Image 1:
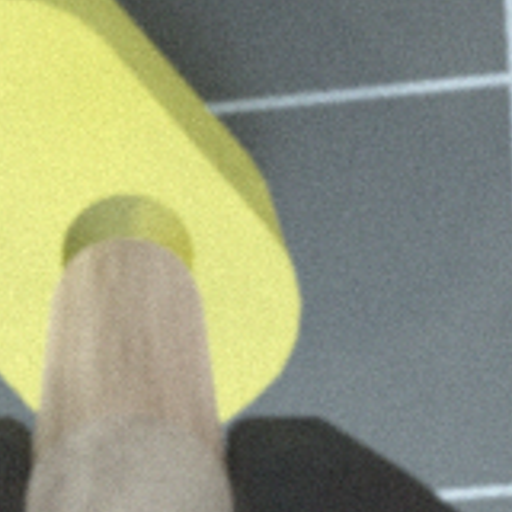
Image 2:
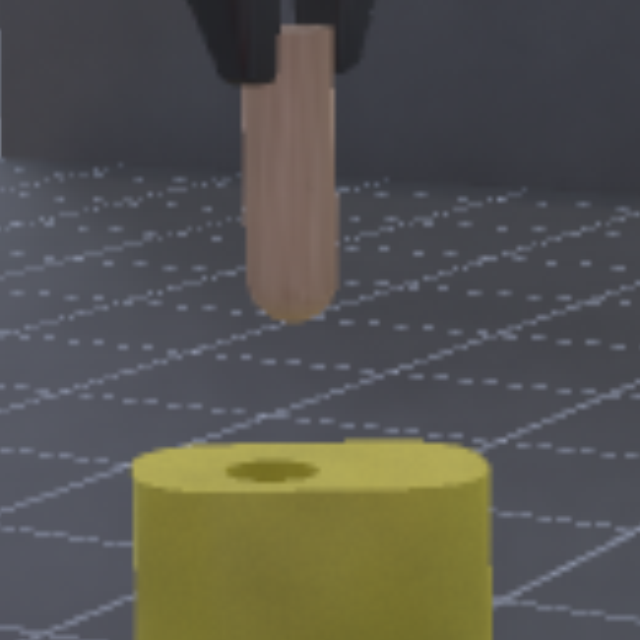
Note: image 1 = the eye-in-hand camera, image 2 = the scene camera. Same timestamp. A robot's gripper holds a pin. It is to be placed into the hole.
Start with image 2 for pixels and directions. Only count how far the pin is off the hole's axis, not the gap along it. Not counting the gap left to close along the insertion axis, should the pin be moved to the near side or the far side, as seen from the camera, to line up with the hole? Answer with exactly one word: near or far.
far
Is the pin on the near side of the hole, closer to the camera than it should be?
Yes
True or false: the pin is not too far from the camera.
True
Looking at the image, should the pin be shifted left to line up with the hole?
Yes
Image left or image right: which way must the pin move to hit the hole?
Image left
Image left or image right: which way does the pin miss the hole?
Image right
